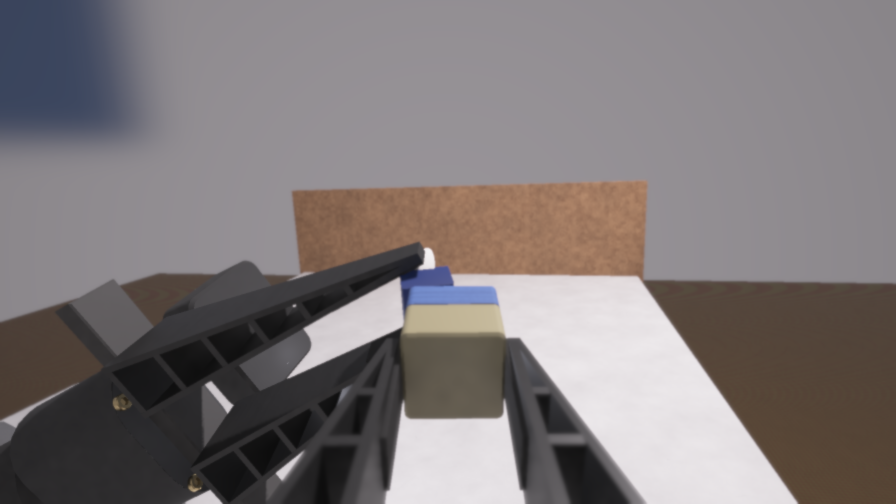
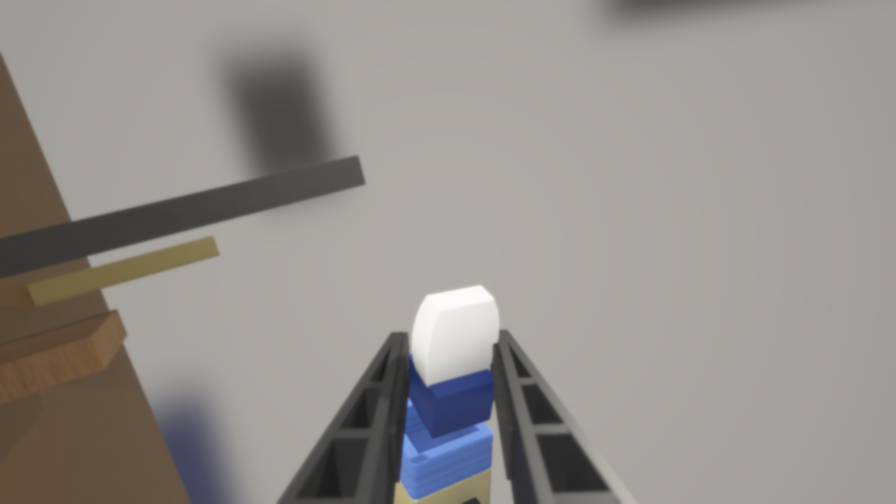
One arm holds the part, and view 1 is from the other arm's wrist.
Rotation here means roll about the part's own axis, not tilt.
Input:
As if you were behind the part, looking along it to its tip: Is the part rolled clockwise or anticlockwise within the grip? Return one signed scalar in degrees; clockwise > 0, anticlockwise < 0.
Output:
-26.4

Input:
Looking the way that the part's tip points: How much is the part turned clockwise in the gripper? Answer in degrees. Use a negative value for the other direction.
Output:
-26.4

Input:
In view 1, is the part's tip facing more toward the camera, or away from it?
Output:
toward

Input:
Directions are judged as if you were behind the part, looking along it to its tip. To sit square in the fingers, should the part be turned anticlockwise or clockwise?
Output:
clockwise
